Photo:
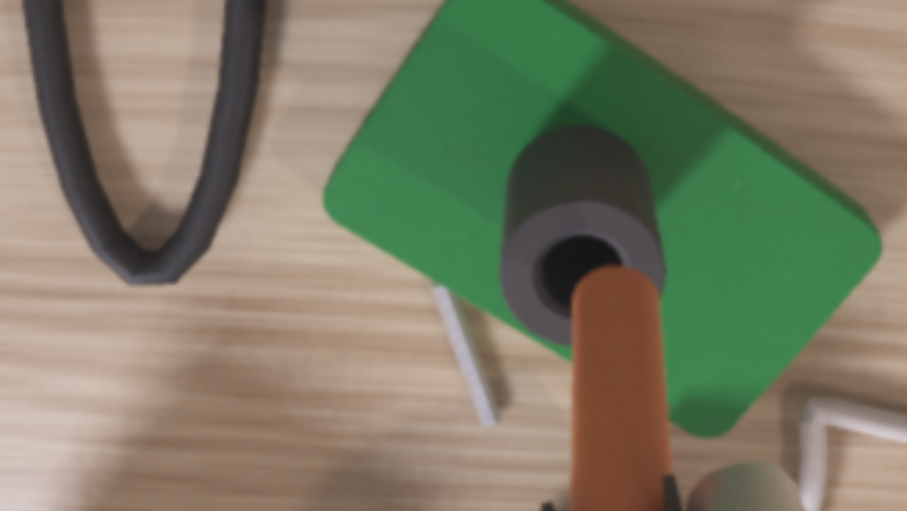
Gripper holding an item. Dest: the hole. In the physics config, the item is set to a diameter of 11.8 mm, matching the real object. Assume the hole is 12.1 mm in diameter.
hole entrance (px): x=582, y=276
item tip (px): x=615, y=302
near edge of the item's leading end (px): x=613, y=266
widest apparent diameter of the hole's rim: 85 px
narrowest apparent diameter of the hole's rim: 75 px
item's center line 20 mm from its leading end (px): x=618, y=391
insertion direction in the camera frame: [-0.04, -0.55, 0.83]
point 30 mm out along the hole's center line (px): x=588, y=382
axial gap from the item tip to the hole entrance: 9.2 mm
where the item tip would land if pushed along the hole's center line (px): x=613, y=272

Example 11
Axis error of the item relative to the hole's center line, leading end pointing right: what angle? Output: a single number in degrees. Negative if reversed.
2

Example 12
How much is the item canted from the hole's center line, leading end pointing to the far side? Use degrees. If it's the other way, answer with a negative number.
-7

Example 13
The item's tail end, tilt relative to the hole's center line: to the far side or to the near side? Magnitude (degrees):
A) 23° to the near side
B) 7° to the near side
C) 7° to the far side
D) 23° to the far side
C
